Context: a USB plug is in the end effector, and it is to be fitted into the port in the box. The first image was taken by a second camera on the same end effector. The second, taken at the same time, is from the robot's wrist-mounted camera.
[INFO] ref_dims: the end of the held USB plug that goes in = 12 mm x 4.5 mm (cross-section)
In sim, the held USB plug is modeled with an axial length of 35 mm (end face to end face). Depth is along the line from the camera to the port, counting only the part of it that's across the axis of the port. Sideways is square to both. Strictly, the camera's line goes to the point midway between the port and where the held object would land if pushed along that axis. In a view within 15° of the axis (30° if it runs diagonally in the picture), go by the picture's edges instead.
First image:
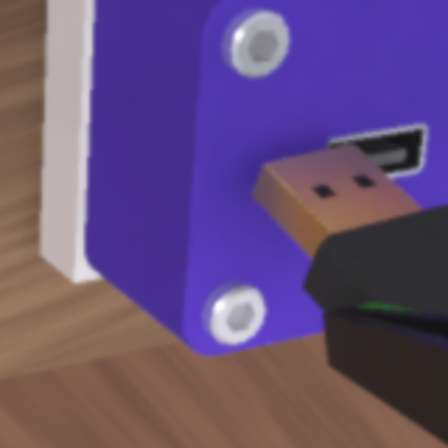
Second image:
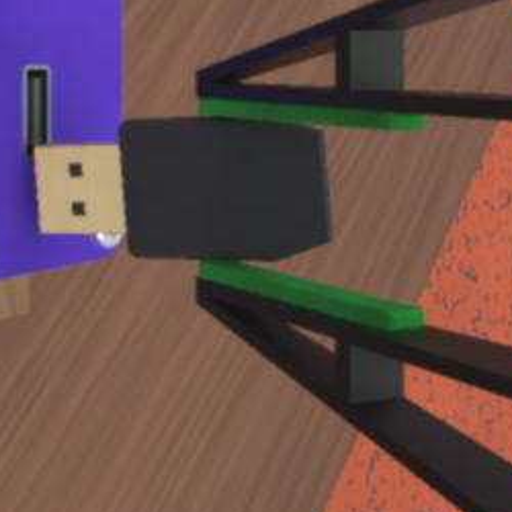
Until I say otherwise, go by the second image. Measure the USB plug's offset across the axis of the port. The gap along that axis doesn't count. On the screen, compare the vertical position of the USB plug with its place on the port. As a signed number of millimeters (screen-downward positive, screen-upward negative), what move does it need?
-10.5 mm

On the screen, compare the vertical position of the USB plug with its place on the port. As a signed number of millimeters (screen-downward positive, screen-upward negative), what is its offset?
+10.5 mm

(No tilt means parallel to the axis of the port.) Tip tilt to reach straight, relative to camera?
19° away from the camera.

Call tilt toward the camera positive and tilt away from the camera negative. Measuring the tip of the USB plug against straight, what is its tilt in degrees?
+19°

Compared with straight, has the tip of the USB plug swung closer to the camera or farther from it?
closer

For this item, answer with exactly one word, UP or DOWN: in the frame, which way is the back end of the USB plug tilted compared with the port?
UP

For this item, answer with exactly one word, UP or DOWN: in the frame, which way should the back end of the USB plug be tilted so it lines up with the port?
DOWN

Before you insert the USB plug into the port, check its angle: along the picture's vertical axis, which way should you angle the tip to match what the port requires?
Up
